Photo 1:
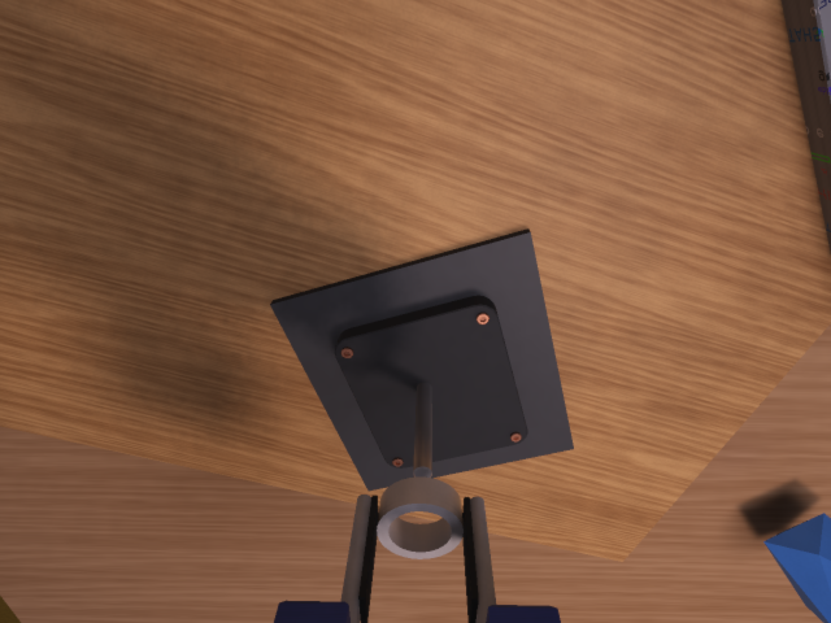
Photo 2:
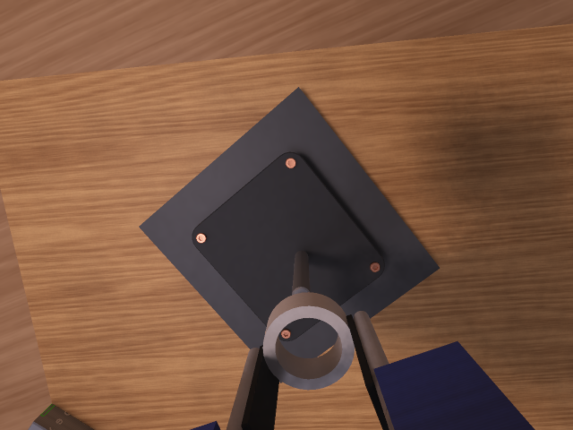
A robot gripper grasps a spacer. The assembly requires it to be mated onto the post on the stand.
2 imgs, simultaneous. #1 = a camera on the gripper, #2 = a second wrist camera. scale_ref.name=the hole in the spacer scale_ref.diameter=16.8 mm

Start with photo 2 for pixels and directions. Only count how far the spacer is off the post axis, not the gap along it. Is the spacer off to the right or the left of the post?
It's off to the right.
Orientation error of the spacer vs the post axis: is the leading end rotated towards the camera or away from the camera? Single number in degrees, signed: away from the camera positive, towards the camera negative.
0
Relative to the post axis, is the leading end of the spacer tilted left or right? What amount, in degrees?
0°
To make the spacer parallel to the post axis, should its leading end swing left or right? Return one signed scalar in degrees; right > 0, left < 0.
0
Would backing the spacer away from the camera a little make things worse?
Yes
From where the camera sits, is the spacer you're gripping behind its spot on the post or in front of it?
Behind
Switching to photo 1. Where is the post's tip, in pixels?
(422, 474)
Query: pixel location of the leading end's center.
(420, 504)
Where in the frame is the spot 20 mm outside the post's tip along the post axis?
(421, 531)
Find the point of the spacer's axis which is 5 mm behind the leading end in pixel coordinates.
(420, 520)
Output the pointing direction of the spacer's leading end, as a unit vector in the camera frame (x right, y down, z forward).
[0.01, -0.49, 0.87]
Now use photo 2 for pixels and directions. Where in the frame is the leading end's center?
(308, 330)
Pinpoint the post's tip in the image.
(301, 296)
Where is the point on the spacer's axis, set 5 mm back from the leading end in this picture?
(308, 340)
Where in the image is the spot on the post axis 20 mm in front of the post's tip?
(300, 328)
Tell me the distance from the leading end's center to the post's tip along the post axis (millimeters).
14.5 mm
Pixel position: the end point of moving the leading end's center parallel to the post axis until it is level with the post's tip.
(307, 307)
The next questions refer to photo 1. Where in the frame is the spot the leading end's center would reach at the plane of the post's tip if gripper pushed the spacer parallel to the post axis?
(421, 464)
